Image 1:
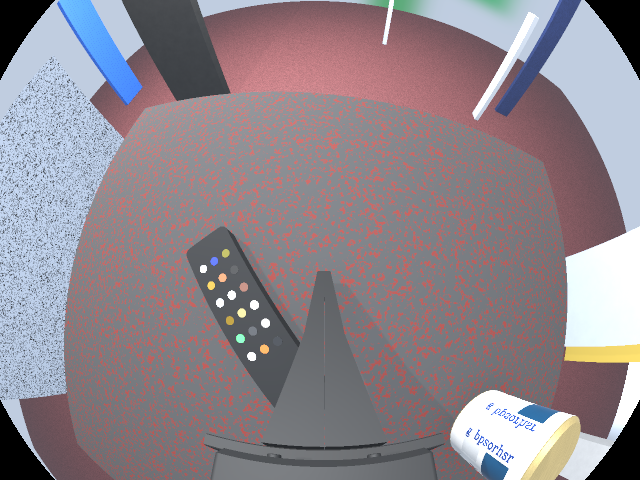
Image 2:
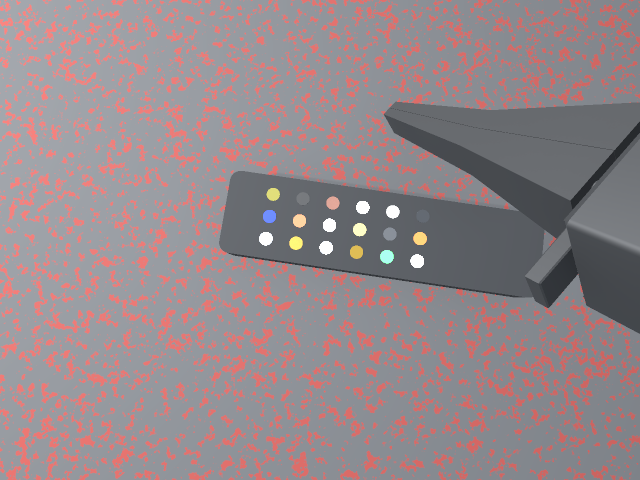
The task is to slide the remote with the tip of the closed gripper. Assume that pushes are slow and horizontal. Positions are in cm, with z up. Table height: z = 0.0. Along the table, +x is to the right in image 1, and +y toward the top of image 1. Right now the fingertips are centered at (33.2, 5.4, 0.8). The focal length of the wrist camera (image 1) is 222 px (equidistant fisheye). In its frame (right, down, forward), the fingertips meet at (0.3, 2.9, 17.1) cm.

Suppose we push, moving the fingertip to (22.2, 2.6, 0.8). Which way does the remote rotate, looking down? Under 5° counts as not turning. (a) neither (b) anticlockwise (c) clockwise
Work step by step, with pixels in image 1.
The push goes from (323, 277) to (195, 304).
In image 1, it goes mostly left.
The center of mass is at (253, 325).
The push's line passes above the center of mass.
Pushing left, above the center of mass, turns it counterclockwise.
Answer: b
